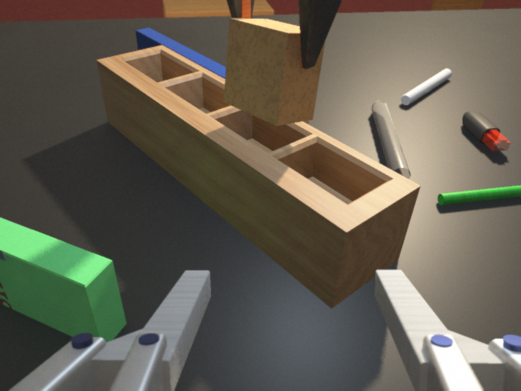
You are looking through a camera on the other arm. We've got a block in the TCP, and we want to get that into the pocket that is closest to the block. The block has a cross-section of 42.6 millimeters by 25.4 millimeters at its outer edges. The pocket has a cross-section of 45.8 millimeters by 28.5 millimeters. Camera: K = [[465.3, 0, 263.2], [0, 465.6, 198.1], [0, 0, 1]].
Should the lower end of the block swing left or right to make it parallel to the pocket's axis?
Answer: Right

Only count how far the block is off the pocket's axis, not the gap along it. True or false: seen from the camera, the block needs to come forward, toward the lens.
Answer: False

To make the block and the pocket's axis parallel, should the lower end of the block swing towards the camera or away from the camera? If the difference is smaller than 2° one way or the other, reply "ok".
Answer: Away

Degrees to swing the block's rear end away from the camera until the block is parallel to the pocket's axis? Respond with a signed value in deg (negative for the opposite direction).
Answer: -11
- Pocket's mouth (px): (260, 124)
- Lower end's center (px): (267, 110)
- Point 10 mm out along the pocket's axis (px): (260, 108)
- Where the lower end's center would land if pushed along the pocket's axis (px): (266, 128)
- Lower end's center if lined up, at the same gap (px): (260, 106)
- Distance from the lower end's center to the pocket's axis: 6 mm
